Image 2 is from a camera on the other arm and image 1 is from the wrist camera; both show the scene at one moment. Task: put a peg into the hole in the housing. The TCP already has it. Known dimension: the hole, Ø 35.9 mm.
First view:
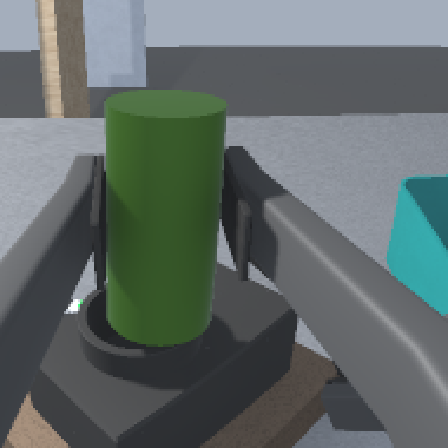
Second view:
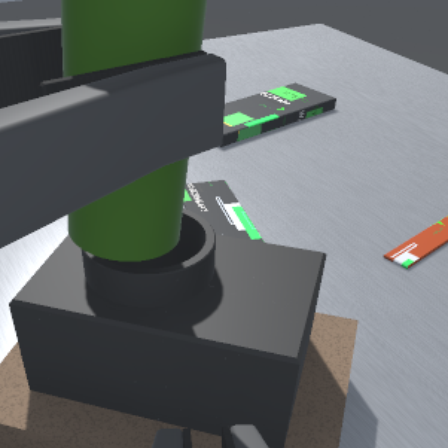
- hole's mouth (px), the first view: x=139, y=312
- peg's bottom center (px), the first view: x=159, y=313
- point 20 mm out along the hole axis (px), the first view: x=136, y=265
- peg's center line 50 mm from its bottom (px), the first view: x=164, y=163
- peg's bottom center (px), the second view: x=124, y=229
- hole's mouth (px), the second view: x=148, y=236
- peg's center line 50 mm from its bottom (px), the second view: x=132, y=38
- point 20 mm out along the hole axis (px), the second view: x=146, y=175
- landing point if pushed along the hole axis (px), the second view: x=126, y=256
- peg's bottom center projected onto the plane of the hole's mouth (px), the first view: x=159, y=334
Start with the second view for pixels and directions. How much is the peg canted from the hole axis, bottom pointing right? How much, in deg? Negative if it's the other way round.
-6
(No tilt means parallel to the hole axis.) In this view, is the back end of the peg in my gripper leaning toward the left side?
No
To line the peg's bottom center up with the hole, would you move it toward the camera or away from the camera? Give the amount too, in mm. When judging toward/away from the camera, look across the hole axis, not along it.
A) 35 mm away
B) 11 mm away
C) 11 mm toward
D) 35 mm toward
B
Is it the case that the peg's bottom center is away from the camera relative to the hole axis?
no
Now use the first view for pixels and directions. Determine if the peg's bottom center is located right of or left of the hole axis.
right
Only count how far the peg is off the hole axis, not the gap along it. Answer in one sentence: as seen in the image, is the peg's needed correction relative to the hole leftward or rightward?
Its needed correction is leftward.
